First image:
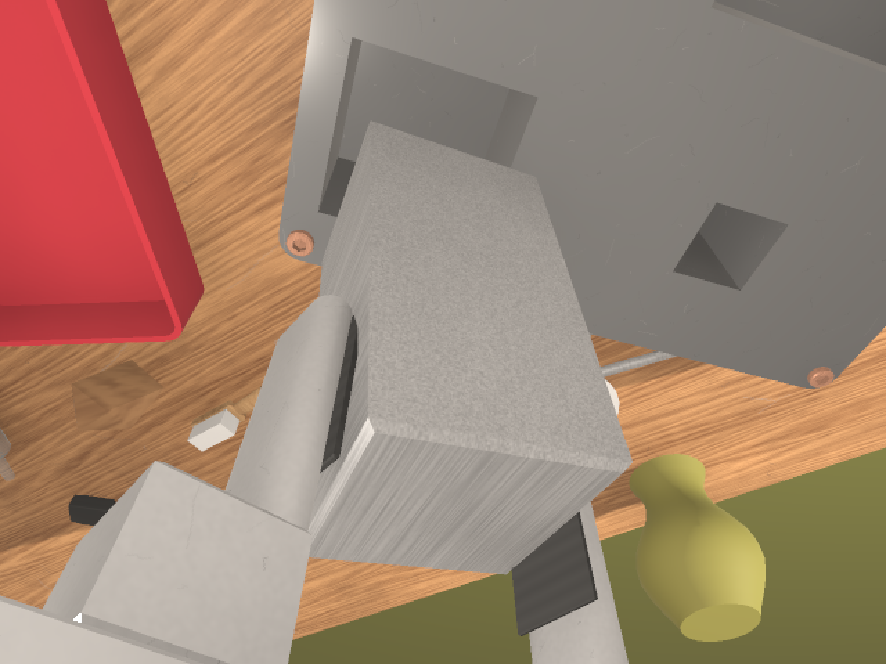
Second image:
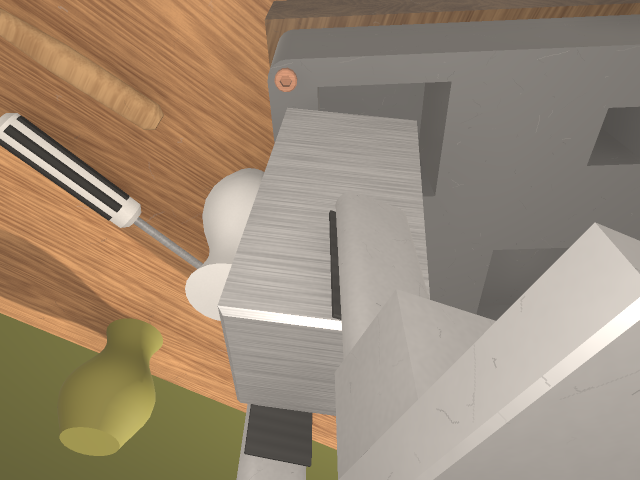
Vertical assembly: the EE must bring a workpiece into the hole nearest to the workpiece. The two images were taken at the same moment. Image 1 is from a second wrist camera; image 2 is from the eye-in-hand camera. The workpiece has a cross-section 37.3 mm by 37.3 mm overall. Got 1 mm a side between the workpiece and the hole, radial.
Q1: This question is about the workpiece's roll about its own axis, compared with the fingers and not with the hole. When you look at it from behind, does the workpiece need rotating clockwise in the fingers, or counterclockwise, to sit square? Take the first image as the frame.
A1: clockwise
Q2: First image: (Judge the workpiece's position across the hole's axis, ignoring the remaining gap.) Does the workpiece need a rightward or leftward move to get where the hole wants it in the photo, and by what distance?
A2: Leftward, 1 mm
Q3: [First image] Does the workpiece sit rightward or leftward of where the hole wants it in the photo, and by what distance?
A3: Rightward, 1 mm
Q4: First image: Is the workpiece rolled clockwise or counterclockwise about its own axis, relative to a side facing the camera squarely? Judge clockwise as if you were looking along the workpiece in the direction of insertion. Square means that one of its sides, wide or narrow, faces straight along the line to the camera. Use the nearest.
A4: Clockwise
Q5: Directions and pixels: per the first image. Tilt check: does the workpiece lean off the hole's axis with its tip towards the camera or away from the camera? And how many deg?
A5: 8.5° towards
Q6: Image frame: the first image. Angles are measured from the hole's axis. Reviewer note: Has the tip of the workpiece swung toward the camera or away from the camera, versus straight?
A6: The tip has swung 8.5° toward the camera.
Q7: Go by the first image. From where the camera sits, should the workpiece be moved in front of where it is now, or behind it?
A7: in front
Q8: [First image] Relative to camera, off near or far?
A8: Far
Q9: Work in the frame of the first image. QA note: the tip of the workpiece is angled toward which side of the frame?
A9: Left
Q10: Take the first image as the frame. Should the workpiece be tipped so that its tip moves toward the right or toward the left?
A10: Its tip should move toward the right.
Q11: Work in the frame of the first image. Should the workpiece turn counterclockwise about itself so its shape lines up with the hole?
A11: Yes
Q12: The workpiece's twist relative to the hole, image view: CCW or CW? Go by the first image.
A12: CW
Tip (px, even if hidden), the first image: (424, 217)
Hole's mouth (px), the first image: (421, 158)
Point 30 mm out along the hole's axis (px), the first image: (416, 221)
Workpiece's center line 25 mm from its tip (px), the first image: (431, 291)
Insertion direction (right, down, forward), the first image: [0.00, -0.61, 0.79]
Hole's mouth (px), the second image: (381, 146)
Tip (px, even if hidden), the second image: (346, 165)
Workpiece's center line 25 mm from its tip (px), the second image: (339, 217)
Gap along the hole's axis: 5 mm
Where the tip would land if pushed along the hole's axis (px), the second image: (345, 158)
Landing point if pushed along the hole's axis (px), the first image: (424, 208)
